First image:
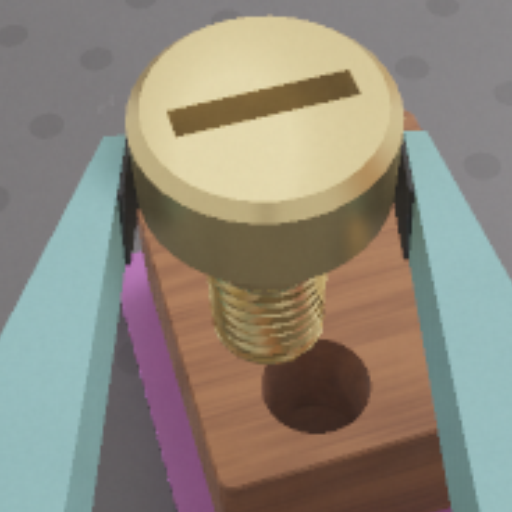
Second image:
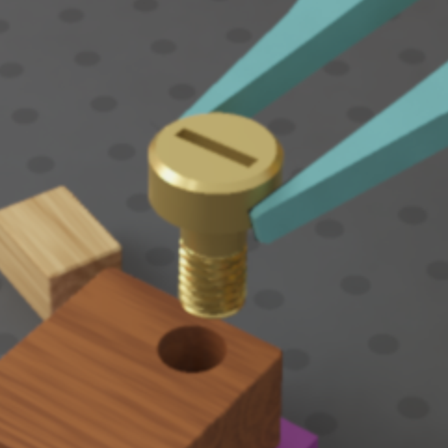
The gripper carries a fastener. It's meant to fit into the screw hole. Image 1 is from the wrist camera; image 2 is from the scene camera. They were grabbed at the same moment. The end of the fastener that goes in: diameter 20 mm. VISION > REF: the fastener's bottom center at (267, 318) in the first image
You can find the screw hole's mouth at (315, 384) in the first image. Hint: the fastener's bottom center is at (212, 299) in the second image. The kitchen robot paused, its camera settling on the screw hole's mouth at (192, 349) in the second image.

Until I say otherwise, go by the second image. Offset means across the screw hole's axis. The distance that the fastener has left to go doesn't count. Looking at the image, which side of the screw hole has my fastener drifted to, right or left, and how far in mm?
Right, 6.2 mm
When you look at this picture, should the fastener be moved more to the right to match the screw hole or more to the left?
left
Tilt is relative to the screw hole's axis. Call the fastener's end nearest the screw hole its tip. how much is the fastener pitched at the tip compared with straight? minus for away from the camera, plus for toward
+2°
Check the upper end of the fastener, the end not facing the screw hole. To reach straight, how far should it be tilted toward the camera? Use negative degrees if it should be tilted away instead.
2°
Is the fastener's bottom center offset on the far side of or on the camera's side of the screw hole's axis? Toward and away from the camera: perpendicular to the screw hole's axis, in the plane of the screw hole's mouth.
Camera's side
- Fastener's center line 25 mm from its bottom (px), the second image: (214, 232)
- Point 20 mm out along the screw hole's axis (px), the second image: (191, 299)
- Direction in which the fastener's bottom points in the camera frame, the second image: [0.02, 0.82, 0.57]
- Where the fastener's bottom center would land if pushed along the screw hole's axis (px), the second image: (212, 362)
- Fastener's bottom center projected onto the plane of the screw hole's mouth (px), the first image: (272, 391)
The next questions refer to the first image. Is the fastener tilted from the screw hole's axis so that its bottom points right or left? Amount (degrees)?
1 deg left
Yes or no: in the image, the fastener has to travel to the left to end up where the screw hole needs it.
No
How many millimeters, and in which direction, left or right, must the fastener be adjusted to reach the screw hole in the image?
8.5 mm, right
